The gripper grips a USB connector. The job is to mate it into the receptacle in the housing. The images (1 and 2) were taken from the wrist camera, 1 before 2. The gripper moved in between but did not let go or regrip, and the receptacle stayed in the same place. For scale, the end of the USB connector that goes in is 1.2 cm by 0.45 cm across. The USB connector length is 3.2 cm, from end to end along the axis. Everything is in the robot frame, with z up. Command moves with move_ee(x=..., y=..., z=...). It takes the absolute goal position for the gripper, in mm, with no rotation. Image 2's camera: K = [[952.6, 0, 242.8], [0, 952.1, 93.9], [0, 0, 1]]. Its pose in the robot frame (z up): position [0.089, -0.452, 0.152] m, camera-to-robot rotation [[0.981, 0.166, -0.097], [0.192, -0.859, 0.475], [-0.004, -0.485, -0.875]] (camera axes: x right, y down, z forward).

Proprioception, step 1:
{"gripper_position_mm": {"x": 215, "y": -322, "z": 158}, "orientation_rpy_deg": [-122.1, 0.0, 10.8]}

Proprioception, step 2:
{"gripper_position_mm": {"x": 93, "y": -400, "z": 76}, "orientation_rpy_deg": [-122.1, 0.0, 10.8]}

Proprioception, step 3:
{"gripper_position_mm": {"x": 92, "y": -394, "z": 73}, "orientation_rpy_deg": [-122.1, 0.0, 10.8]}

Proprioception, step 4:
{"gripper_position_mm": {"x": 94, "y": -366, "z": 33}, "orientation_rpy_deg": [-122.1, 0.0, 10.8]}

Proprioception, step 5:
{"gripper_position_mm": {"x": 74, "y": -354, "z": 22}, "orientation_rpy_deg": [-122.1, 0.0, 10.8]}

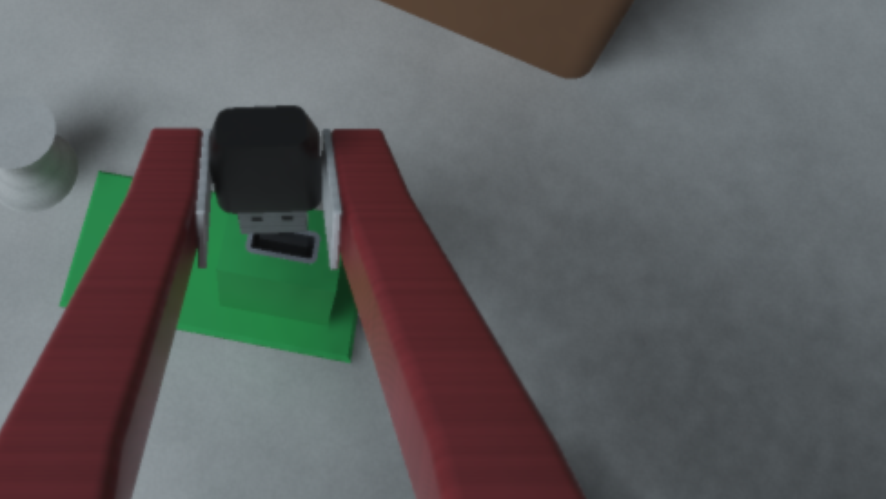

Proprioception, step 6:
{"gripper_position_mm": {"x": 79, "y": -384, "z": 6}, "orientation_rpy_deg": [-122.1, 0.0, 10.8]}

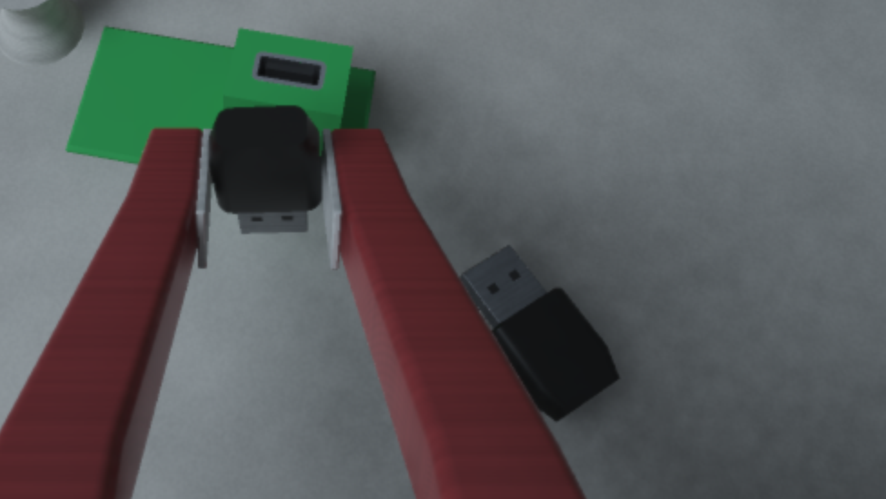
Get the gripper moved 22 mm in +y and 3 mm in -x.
move_ee(x=76, y=-362, z=6)
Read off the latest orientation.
[-122.1, 0.0, 10.8]
